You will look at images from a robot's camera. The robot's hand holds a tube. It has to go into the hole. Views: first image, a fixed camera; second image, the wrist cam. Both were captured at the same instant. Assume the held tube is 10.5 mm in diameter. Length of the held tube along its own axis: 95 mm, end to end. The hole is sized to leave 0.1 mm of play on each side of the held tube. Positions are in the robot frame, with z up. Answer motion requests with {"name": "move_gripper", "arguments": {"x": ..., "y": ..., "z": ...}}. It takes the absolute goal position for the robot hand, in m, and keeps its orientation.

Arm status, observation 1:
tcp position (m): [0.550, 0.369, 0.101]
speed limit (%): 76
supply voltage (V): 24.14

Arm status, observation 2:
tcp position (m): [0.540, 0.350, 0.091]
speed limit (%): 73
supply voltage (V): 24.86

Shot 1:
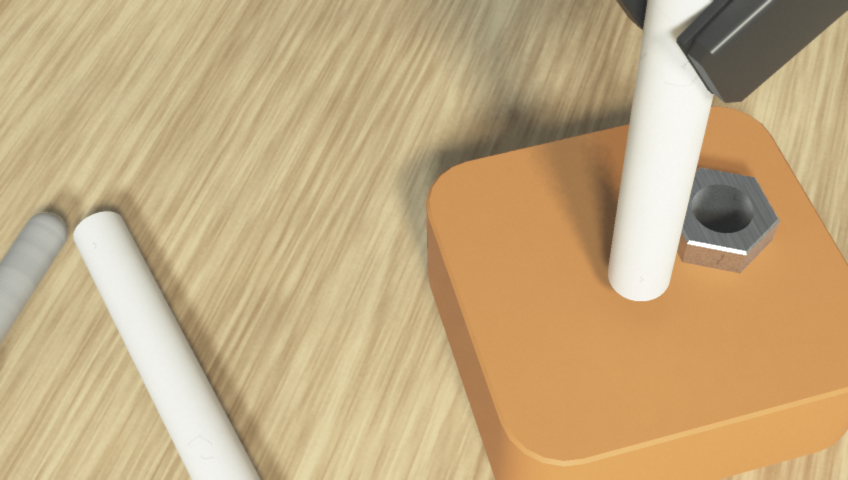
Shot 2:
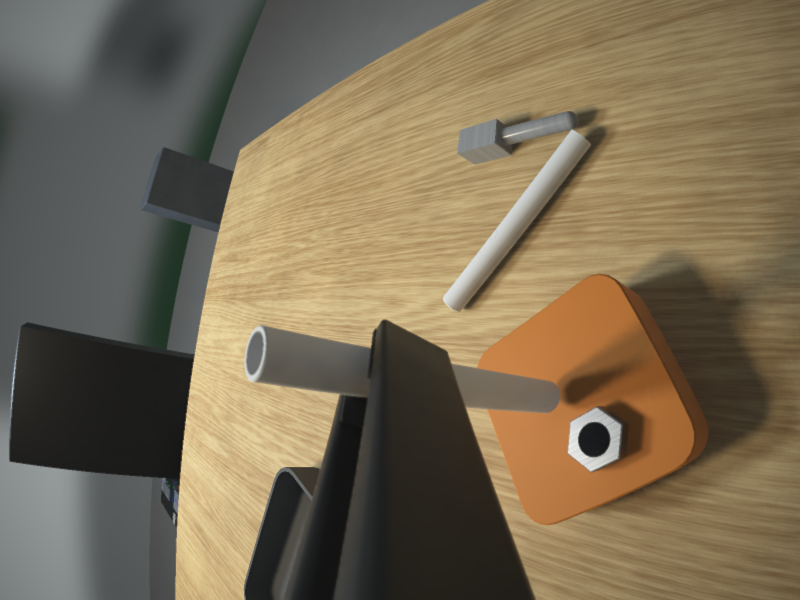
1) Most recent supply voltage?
24.86 V
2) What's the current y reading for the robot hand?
0.350
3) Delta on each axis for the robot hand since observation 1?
[-0.010, -0.019, -0.010]
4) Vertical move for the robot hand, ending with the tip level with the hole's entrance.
{"name": "move_gripper", "arguments": {"x": 0.540, "y": 0.350, "z": 0.091}}
